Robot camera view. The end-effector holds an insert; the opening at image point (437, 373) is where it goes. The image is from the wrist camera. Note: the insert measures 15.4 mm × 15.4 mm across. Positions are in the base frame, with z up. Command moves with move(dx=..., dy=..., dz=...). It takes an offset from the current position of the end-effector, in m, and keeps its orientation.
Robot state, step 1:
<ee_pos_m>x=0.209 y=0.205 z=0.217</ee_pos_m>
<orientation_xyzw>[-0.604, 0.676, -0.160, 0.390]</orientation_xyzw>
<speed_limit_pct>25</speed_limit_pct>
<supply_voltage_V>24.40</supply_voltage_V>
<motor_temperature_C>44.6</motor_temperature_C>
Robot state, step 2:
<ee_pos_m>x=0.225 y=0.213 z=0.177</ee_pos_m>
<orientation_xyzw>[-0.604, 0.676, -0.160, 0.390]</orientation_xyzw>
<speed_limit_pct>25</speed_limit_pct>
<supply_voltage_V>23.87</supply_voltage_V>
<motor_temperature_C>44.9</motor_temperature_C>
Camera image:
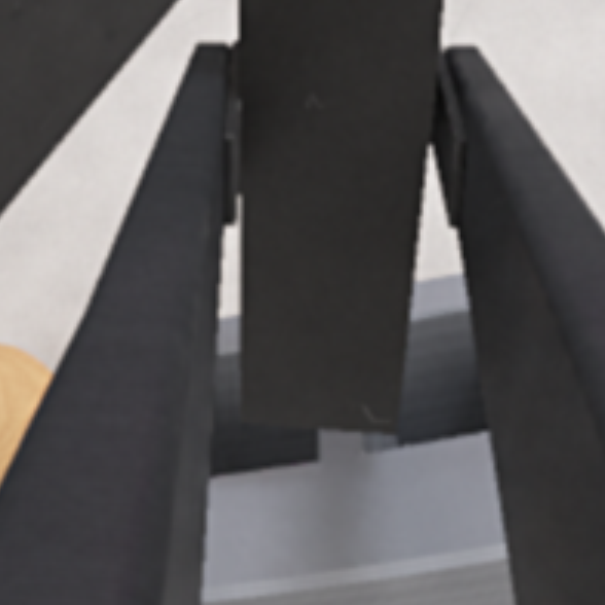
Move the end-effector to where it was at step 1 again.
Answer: move(dx=-0.016, dy=-0.008, dz=0.040)
